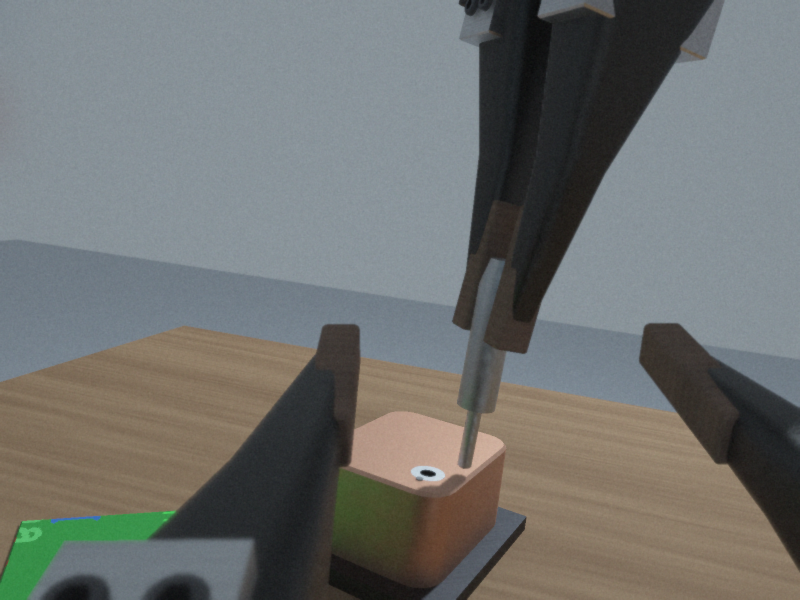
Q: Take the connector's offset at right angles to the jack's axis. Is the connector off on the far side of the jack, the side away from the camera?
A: Yes
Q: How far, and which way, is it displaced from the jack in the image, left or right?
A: 9.6 mm right
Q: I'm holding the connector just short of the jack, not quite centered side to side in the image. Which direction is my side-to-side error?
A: Rightward.
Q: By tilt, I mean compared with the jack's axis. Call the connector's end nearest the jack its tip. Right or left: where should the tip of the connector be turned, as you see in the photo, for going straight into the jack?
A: right
